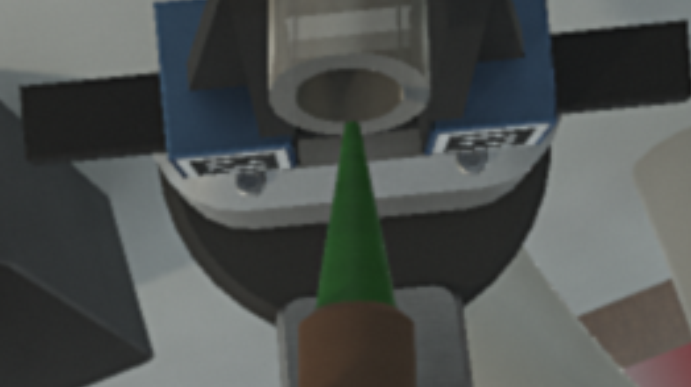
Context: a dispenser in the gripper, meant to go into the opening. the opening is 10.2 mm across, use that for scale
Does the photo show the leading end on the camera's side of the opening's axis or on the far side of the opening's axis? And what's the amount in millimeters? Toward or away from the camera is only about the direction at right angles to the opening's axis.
camera's side, 2 mm
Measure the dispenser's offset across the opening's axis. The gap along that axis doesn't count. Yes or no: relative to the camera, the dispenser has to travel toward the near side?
No
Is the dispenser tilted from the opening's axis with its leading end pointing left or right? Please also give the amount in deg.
0.0 degrees
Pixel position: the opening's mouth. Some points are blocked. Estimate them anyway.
x=349, y=96
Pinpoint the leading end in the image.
x=352, y=125
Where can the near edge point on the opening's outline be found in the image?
x=348, y=68
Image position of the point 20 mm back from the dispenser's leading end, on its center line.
x=356, y=333
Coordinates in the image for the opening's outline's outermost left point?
x=295, y=98
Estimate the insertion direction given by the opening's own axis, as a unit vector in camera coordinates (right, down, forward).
[-0.01, -0.96, 0.28]
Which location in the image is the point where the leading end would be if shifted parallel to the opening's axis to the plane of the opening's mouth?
x=351, y=84
